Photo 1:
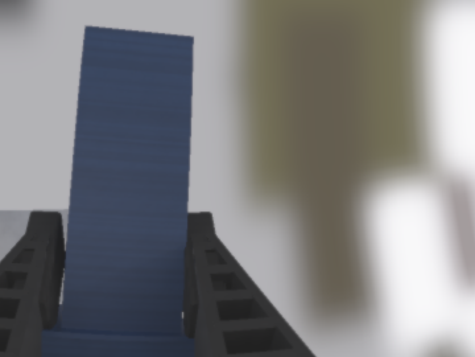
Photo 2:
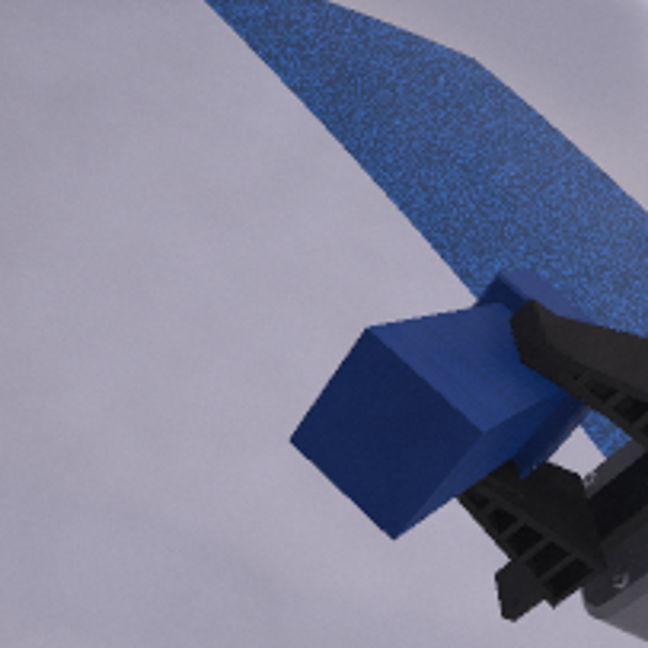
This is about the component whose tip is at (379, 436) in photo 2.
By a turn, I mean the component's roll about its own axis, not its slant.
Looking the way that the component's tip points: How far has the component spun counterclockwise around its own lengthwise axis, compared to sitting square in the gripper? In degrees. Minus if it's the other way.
-7.2
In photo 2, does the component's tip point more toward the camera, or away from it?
Toward
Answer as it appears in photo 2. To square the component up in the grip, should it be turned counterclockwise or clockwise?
Clockwise
